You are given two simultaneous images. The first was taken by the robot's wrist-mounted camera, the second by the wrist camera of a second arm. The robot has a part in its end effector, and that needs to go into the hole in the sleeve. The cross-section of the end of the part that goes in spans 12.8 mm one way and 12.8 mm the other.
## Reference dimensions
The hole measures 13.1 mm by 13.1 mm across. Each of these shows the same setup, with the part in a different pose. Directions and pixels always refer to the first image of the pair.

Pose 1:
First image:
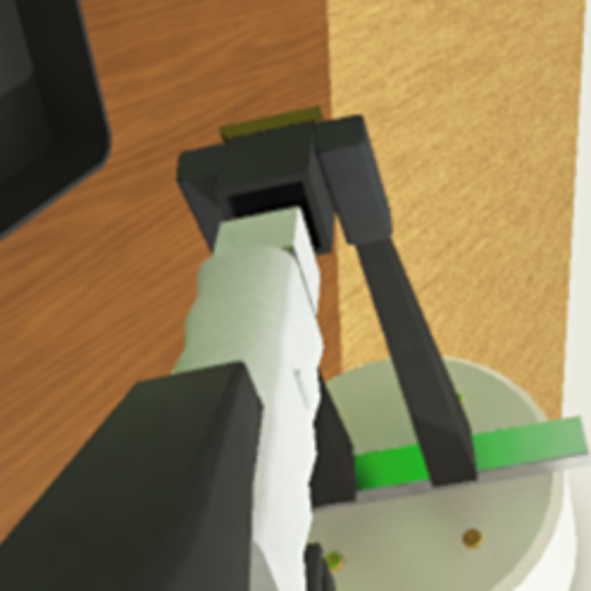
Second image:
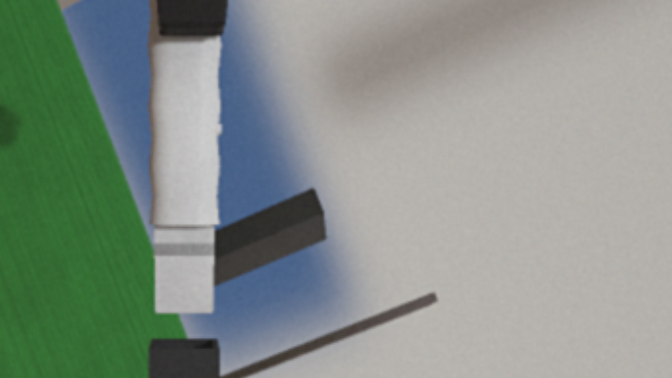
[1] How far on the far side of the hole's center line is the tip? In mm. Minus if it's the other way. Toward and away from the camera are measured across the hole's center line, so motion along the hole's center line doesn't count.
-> 0.1
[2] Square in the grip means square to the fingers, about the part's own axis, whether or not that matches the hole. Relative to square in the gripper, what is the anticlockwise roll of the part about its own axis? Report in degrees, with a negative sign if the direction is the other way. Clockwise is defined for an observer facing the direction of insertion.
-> -1.5
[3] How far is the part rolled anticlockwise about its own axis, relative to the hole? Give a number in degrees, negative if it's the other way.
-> 0.0
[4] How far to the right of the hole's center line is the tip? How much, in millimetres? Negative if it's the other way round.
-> 0.1
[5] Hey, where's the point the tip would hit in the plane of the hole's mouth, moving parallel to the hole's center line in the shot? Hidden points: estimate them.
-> [274, 223]

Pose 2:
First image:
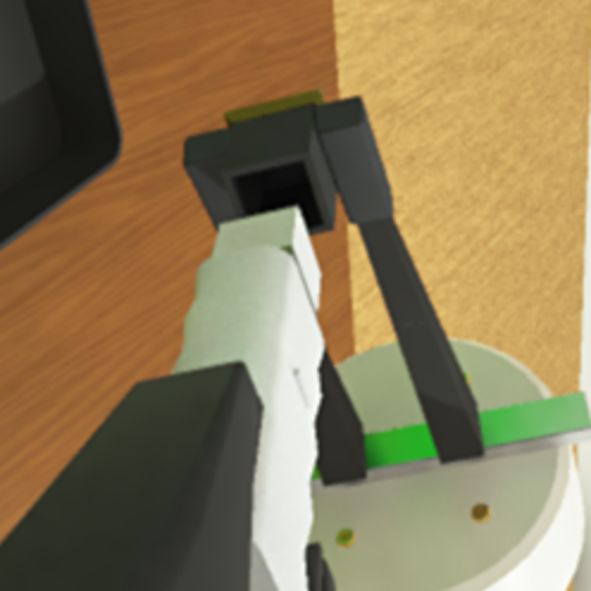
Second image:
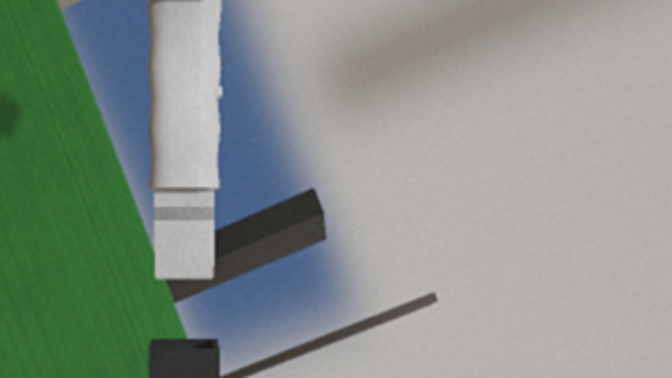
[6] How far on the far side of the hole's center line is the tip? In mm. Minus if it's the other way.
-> 0.0
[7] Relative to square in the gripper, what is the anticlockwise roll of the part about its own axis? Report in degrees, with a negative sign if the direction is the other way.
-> 0.0
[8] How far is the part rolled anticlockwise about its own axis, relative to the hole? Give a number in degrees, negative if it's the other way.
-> 0.0
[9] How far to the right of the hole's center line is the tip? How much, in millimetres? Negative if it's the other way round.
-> 0.0
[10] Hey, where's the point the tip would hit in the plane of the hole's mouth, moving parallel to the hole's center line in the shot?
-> [278, 201]

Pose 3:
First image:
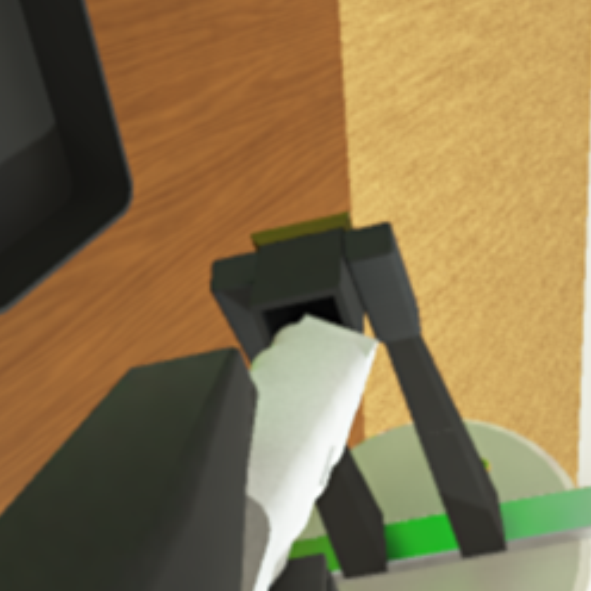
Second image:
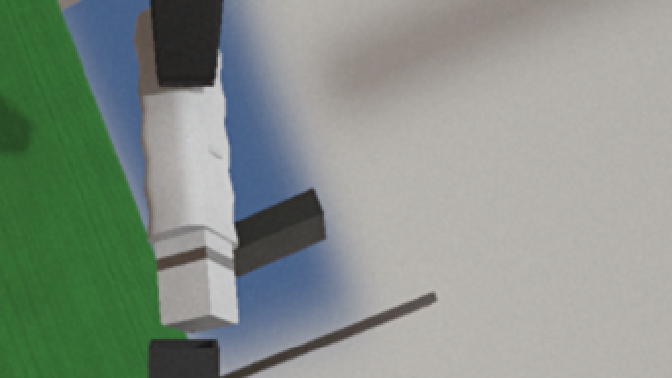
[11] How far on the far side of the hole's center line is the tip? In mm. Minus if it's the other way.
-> 1.8
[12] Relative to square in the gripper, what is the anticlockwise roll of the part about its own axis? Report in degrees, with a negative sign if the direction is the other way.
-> -28.9
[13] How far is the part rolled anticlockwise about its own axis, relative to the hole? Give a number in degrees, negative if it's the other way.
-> -29.8
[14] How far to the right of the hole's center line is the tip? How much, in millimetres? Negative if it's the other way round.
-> 4.5
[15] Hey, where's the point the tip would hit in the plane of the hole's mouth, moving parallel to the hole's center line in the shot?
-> [333, 343]

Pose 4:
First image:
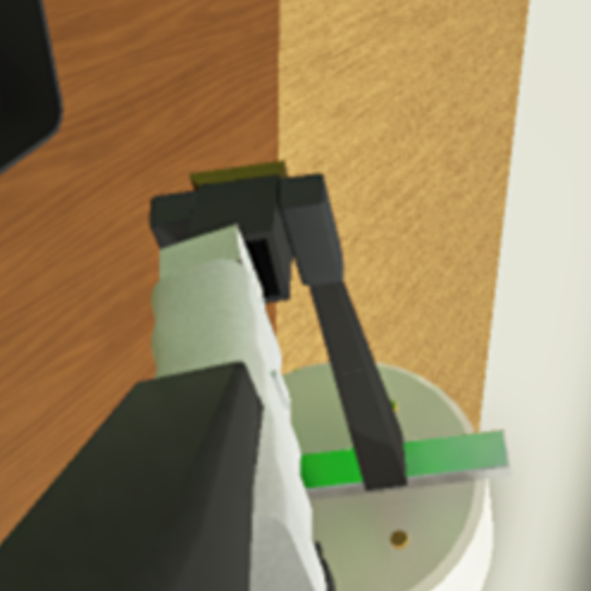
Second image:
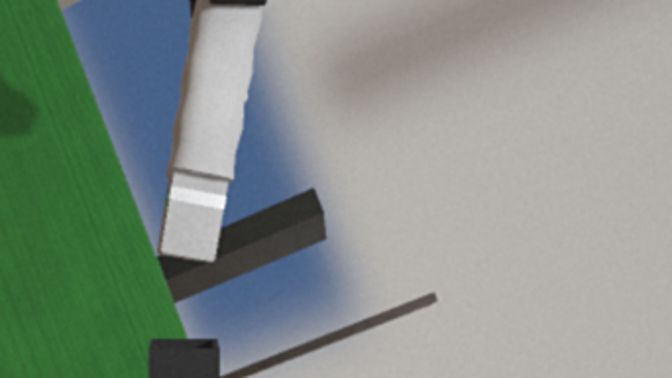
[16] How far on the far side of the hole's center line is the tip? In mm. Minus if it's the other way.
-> -13.4
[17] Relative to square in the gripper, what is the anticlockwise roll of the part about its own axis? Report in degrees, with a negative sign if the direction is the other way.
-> 0.3
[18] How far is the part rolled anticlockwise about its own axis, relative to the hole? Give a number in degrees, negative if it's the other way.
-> 6.0
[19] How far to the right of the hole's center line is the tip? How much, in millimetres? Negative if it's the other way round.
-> -4.8
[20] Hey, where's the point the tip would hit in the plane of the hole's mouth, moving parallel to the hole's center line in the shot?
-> [221, 207]
